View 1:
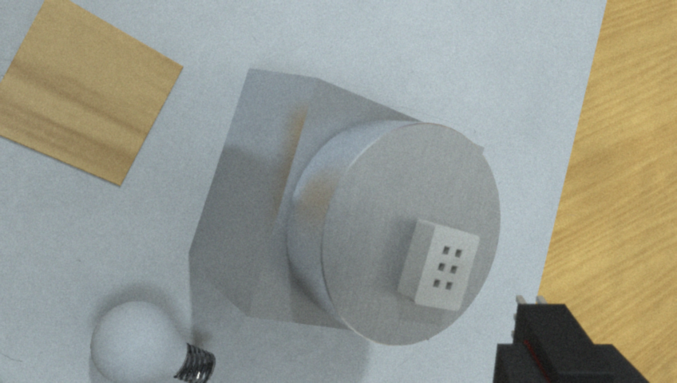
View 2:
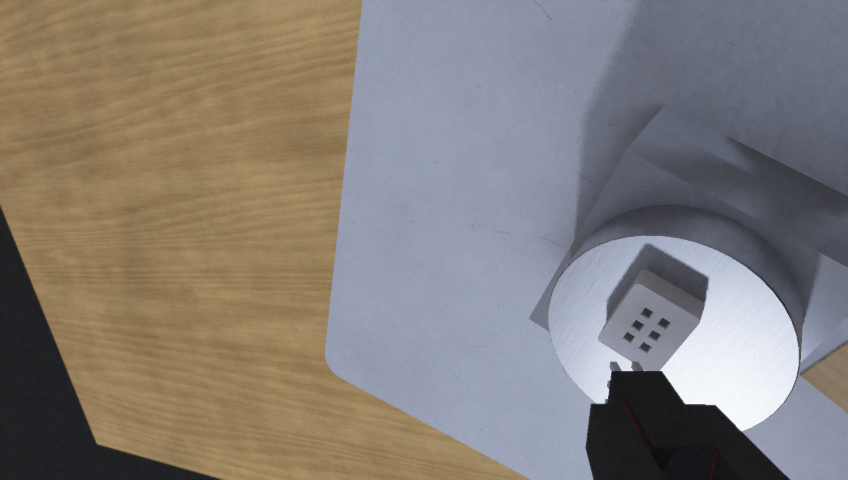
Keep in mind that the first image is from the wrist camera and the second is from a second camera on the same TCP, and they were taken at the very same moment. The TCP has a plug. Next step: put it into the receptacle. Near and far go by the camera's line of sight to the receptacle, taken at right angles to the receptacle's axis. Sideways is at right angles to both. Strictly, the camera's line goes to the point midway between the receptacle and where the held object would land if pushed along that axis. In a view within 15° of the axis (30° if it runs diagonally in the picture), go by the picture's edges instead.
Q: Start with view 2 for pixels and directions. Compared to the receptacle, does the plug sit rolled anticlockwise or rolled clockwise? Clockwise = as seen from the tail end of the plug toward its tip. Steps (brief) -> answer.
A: Across its tip, its midline runs from [607, 383] to [635, 383]
Matched to the receptacle, that would run from [608, 378] to [633, 387]
So it's rolled about 21° anticlockwise
Answer: anticlockwise
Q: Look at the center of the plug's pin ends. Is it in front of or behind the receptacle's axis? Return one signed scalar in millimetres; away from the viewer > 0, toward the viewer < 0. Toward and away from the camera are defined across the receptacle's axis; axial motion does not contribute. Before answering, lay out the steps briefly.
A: View 2: tip at [621, 383], receptacle at [645, 330]
View 1: tip at [526, 315], receptacle at [448, 268]
Let g be the gap along the axis, d the offset away from view 2's camera, and s the offset to the right in view 2
s ≈ -0.4 mm
In view 2 it looks 13.7 mm out along the axis: 0.58 g + 0.82 d = 13.7
In view 1 it looks 22.2 mm out along the axis: 0.71 g - 0.2 d - 0.68 s = 22.2
Solving: g = 29.7 mm, d = -4.3 mm
Answer: -4.3
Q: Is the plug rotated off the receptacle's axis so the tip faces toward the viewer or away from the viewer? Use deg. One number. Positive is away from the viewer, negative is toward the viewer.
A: +16
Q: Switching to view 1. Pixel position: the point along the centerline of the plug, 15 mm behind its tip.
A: [547, 351]
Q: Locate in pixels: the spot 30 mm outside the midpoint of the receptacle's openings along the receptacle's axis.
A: [528, 300]
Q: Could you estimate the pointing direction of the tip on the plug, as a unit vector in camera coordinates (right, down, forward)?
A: [-0.01, -0.33, 0.94]
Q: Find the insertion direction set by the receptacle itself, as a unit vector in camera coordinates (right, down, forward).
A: [-0.52, -0.15, 0.84]
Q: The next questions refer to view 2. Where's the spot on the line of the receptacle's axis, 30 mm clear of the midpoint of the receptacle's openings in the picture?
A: [617, 397]
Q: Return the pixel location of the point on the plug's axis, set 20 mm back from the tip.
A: [652, 437]
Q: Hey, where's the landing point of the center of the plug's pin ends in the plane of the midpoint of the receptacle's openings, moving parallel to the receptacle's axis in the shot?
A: [649, 318]
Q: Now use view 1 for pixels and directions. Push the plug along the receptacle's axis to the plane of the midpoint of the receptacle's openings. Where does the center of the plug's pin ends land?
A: [447, 282]
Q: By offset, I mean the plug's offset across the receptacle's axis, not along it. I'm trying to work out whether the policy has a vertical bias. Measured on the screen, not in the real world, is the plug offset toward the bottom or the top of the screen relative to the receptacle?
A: Bottom
